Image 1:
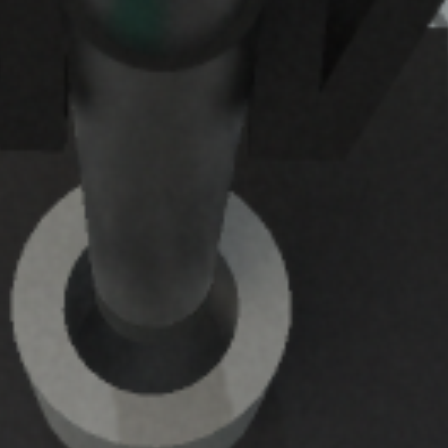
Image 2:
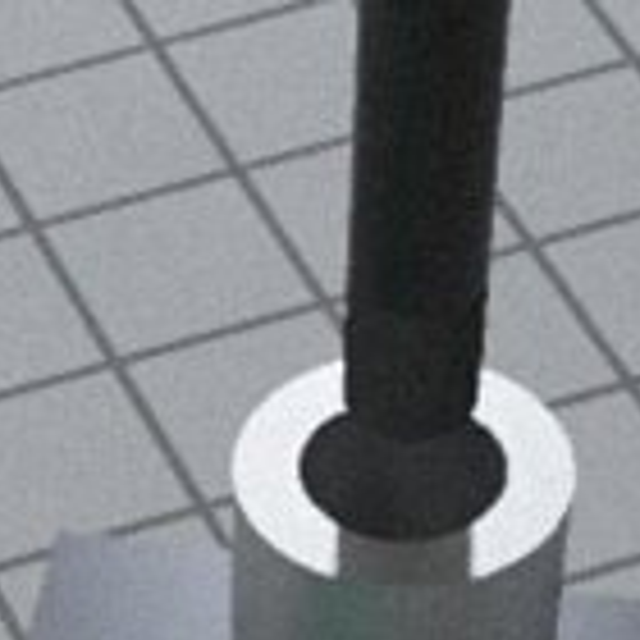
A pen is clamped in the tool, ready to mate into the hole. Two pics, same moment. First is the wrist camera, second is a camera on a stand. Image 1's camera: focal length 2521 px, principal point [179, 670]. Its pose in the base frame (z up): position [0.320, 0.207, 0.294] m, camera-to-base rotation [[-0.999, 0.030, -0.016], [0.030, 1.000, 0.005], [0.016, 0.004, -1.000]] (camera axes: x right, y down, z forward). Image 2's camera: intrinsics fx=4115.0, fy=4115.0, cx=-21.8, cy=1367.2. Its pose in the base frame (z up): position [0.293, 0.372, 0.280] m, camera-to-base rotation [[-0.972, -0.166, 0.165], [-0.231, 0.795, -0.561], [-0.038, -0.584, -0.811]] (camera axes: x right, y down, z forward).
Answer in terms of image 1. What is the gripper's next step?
It's lined up and straight, so push it straight in.
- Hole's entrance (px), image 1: [151, 306]
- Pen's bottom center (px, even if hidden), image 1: [152, 287]
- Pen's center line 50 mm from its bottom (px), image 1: [156, 148]
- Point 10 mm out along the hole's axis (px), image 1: [151, 286]
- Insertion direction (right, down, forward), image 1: [-0.02, 0.00, 1.00]
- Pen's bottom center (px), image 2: [409, 407]
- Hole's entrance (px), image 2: [403, 468]
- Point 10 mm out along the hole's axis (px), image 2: [410, 339]
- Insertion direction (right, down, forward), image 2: [0.04, 0.58, 0.81]
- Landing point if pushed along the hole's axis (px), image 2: [406, 459]
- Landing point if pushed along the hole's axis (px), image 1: [151, 295]
